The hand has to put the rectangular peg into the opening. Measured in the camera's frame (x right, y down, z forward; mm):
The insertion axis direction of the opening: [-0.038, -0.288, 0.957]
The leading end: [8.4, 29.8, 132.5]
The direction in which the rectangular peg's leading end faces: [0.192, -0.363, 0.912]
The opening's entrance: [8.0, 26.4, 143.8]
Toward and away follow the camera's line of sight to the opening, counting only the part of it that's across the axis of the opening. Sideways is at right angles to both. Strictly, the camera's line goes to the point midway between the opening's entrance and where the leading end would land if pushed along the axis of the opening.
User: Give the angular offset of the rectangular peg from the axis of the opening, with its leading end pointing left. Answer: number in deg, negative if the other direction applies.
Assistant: -14

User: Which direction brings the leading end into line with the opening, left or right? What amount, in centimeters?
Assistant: 0.01 cm right

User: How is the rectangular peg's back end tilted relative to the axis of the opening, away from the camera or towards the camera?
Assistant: away
